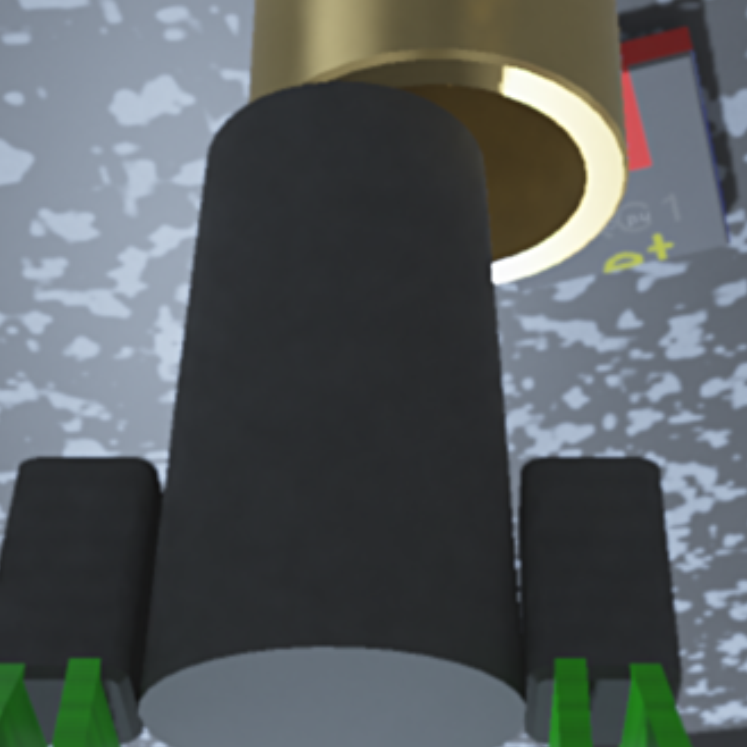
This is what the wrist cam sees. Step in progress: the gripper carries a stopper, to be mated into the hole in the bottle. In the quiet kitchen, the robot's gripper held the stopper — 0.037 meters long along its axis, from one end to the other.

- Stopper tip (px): [345, 173]
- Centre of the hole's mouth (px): [436, 185]
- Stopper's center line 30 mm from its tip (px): [336, 605]
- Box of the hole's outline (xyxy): [285, 84, 586, 270]
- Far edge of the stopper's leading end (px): [348, 254]
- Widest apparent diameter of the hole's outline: 302 px
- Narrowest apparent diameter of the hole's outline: 185 px
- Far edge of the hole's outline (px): [432, 271]

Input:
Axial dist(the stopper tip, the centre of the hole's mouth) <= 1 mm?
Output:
Yes
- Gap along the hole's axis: 0.2 mm
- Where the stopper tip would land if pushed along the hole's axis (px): [345, 171]
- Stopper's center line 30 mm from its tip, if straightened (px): [334, 605]

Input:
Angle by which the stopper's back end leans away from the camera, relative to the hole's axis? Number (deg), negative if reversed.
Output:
0

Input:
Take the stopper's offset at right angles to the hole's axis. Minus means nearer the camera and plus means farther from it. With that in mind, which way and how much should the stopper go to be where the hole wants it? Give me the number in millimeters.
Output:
+1.3 mm

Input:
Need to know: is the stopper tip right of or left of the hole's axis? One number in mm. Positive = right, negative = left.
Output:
-5.9

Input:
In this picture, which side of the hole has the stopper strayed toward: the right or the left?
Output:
It has strayed toward the left.
